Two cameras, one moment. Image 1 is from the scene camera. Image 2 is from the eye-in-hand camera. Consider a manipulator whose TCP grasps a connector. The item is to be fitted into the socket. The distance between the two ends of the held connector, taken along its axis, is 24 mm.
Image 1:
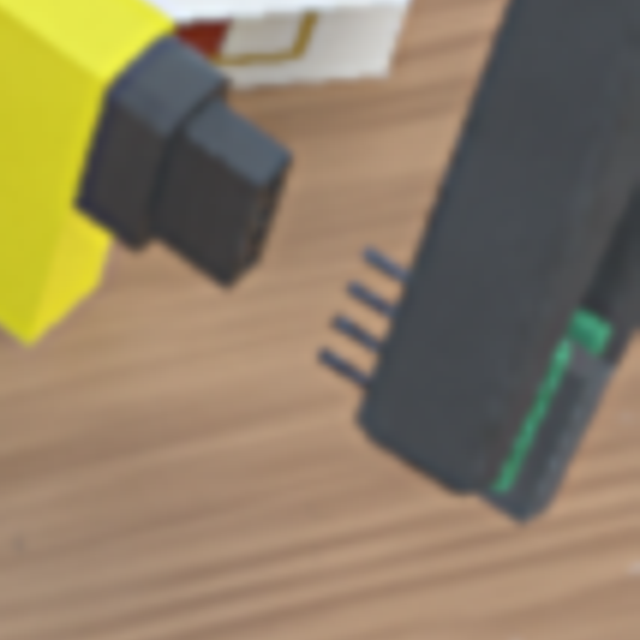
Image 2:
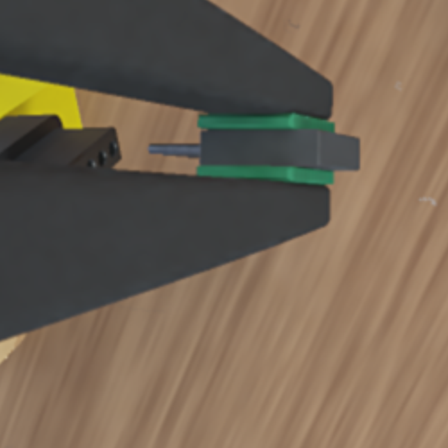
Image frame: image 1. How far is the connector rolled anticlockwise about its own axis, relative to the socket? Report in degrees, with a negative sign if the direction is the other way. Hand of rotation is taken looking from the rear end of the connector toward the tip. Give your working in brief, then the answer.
Across its tip, its midline runs from [317, 359] to [368, 247]
Matched to the socket, that would run from [334, 347] to [351, 258]
So it's rolled about 24° clockwise
So: -24
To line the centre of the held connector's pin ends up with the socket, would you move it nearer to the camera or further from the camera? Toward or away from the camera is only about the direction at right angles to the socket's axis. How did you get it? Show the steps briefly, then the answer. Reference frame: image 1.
Image 1: tip at [342, 303], socket at [262, 225]
Image 2: tip at [170, 151], socket at [96, 163]
Let g be the gap along the axis, d the offset away from image 1's camera, and s the offset downward in image 1
s ≈ 1.3 mm
In image 1 it looks 9.5 mm out along the axis: 0.97 g + 0.26 d = 9.5
In image 2 it looks -1.3 mm across the axis (down is positive): -0.83 d + 0.56 s = -1.3
Solving: g = 9.1 mm, d = 2.4 mm
So: Nearer
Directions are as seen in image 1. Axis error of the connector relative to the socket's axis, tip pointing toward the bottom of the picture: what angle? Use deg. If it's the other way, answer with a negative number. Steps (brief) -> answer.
Tip at [342, 303]
20 mm back along its center line: [533, 425]
If it were straight, that would be at [529, 438]
The difference has a component of 13.5 px toward the top of the picture
At about 12.08 px/mm, that's 13.5 / 12.08 = 1.1 mm
Its rear end leans asin(1.1 / 20) = 3° that way, so its tip points toward the bottom of the picture
So: 3
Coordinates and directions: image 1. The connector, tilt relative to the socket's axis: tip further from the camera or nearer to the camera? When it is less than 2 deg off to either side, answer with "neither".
Further
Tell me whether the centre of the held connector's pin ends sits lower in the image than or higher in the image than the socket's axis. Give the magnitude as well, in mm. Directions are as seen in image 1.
Lower, 1.3 mm
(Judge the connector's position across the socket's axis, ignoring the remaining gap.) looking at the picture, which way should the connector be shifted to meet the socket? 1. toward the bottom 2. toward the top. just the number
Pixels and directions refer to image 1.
2
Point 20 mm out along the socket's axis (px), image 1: [447, 359]
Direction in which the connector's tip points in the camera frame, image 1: [-0.70, -0.56, 0.44]
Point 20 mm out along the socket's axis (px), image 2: [243, 158]
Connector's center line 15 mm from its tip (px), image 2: [276, 151]
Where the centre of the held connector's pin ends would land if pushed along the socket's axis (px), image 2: [105, 153]
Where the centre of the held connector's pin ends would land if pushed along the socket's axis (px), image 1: [258, 242]
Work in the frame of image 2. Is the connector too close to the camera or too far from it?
Too far
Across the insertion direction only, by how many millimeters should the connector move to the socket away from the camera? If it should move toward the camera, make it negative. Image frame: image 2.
-2.5 mm
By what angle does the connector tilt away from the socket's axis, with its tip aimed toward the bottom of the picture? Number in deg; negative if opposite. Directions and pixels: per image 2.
-2
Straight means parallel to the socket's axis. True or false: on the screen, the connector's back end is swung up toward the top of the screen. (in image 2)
False
